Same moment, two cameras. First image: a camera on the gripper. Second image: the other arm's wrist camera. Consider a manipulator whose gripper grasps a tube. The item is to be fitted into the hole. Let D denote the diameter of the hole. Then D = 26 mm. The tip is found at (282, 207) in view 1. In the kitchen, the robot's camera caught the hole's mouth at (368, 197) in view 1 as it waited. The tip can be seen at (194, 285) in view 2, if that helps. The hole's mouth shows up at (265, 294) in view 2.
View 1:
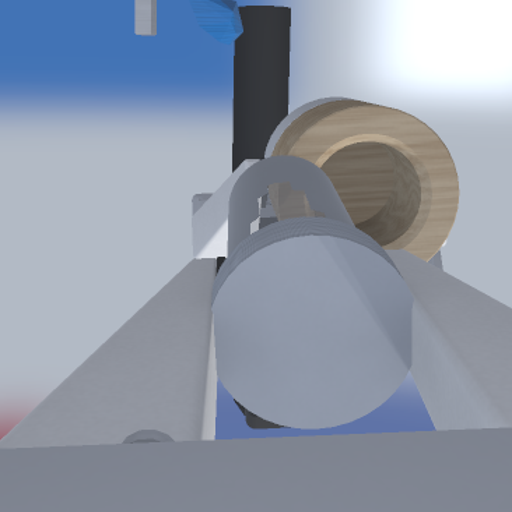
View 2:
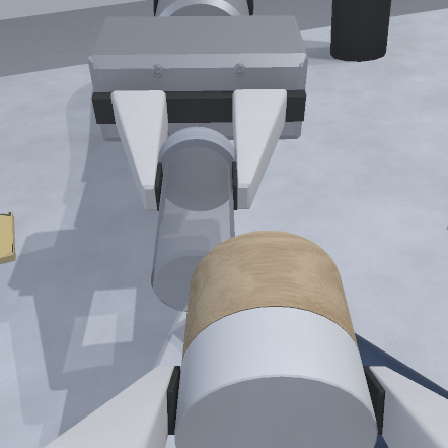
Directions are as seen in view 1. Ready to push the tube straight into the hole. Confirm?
No. Tilt the tube's tail end 5 degrees toward the top of the picture, pivoting on its tip. Move the tube 20.3 mm to the right and 1.7 mm toward the top of the picture. Then guide it straight in.
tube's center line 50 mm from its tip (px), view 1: (302, 292)
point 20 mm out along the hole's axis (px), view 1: (388, 214)
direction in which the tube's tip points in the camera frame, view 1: [0.00, -0.25, 0.97]
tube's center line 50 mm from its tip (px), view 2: (197, 187)
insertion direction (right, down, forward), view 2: [0.00, 0.66, -0.75]
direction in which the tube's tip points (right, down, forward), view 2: [0.03, 0.72, -0.69]
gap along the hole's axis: 3.3 mm
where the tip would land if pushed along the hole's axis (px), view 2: (193, 292)
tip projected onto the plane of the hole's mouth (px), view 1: (281, 204)
